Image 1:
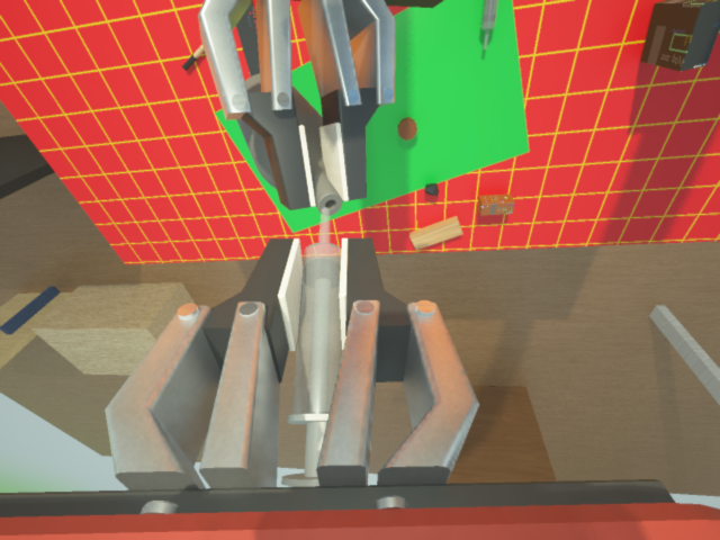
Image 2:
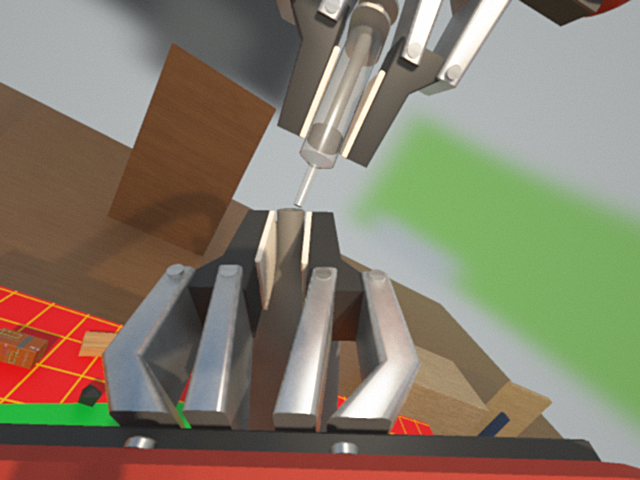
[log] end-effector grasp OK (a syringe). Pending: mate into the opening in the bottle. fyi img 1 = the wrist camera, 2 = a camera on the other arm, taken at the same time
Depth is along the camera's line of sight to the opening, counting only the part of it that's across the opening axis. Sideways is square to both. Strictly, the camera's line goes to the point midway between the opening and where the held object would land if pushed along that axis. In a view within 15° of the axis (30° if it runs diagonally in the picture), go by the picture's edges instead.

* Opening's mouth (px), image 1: [330, 205]
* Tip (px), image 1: [325, 210]
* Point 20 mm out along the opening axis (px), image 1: [348, 232]
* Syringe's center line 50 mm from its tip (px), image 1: [321, 327]
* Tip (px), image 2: [297, 205]
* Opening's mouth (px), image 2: [290, 209]
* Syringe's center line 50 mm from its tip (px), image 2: [342, 96]
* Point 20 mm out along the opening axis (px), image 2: [290, 157]
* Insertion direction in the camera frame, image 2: [-0.02, 0.97, 0.24]
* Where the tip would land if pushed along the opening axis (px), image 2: [297, 209]
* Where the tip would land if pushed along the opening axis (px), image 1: [324, 208]
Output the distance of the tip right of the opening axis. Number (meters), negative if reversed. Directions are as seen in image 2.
0.0028
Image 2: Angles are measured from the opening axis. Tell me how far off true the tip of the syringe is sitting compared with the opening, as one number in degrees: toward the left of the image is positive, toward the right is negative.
22°
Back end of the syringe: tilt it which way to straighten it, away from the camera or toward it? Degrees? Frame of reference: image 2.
Toward the camera, 18°
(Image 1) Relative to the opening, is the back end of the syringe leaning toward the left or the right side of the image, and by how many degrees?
Toward the left side, 27 degrees
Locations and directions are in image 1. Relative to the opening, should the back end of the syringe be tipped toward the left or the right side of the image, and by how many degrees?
Toward the right side, 27 degrees
